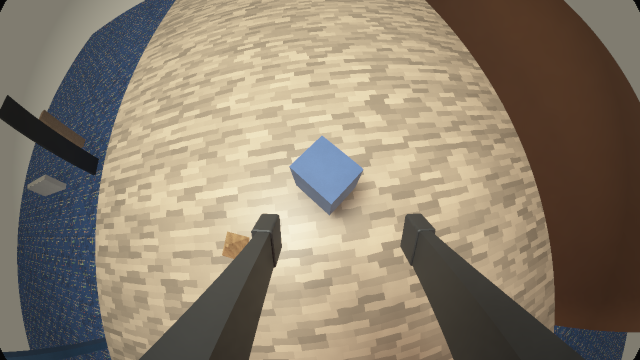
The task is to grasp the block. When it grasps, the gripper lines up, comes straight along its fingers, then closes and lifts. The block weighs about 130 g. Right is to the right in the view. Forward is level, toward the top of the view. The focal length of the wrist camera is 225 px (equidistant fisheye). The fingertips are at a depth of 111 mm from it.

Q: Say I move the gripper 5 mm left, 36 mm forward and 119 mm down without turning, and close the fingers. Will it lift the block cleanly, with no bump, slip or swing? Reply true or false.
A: false

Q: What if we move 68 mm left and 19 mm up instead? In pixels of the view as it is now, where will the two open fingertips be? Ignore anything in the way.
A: (152, 219) and (261, 228)

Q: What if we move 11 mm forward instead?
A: (281, 210) and (401, 210)

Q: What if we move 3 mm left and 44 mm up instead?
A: (246, 217) and (435, 217)

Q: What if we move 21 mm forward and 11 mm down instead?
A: (285, 197) and (393, 197)
